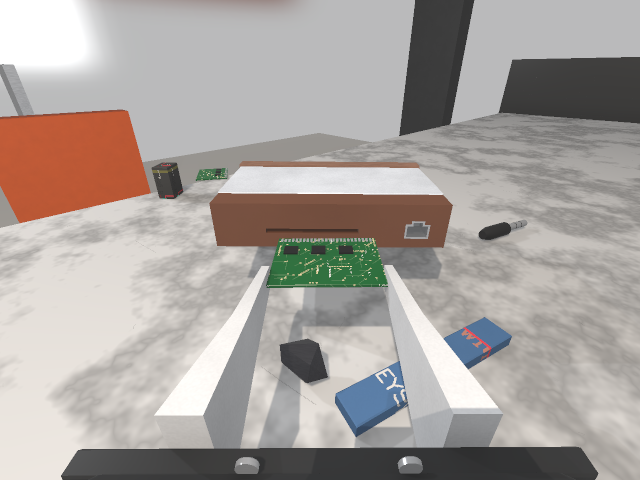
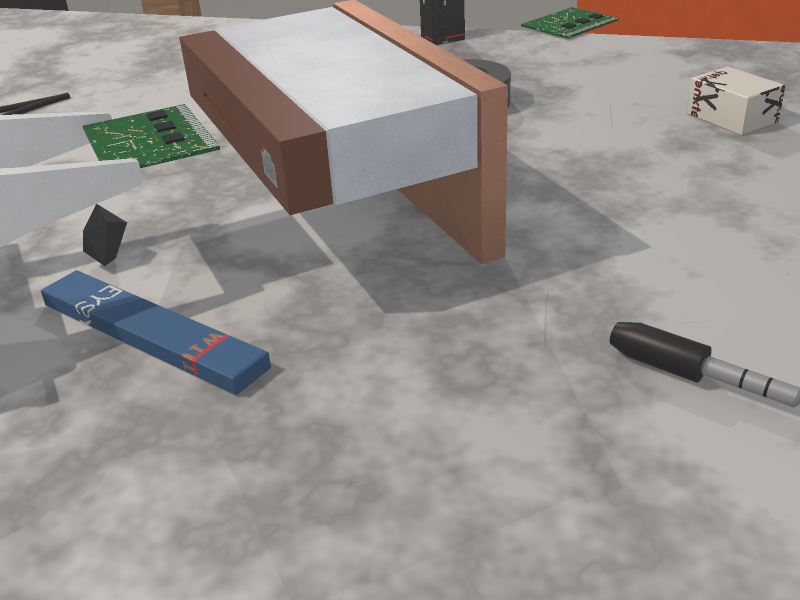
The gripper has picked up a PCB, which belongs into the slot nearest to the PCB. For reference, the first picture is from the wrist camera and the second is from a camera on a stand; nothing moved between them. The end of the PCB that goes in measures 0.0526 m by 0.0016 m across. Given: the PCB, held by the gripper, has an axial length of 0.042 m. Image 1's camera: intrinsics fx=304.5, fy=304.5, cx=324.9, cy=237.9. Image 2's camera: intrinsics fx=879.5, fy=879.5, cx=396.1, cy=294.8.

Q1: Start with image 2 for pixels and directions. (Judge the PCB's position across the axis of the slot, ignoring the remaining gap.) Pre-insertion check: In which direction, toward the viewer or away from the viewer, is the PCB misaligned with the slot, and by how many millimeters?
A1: Toward the viewer, 7.9 mm

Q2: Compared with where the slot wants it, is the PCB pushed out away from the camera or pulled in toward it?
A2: Pulled in

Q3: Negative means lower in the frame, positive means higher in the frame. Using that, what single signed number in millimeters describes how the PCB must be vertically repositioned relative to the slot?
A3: +2.9 mm

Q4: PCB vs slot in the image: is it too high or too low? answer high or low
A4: low
